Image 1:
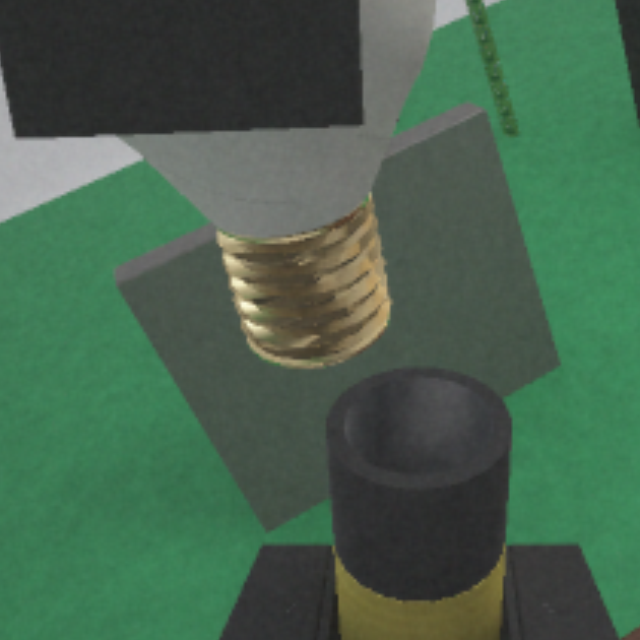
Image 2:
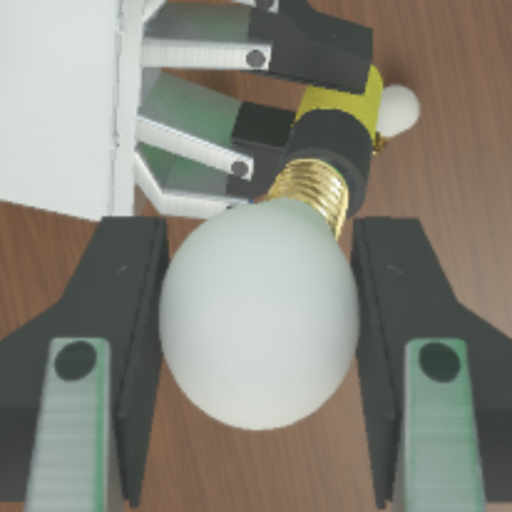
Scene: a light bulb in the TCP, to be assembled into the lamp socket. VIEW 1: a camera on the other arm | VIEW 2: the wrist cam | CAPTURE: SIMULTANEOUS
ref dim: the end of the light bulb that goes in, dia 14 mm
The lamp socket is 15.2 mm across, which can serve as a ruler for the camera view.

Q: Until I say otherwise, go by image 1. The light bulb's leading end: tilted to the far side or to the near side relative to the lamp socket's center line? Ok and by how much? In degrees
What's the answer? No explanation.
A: Far side, 4.7 degrees

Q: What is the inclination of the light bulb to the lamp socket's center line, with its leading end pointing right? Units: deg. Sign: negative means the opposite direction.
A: +6.4

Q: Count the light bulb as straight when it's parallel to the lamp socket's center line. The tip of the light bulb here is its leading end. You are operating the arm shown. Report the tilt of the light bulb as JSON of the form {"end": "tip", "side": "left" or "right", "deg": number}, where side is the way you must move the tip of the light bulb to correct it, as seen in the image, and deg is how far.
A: {"end": "tip", "side": "left", "deg": 6.4}

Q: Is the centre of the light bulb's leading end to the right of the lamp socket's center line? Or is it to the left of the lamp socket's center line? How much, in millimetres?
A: Left, 9 mm

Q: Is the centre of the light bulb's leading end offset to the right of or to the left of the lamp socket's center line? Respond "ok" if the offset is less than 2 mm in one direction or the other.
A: Left
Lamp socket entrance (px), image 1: (419, 421)
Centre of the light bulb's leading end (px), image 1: (319, 323)
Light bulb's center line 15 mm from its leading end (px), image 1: (287, 182)
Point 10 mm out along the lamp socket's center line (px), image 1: (418, 339)
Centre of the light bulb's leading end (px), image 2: (313, 189)
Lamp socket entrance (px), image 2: (320, 186)
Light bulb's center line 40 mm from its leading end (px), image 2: (236, 359)
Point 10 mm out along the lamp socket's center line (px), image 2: (311, 220)
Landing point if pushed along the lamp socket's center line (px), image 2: (323, 149)
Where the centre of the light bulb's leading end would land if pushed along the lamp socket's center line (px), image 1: (327, 426)

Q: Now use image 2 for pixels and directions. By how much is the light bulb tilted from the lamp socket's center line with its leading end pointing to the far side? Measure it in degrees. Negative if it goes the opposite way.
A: +5.8
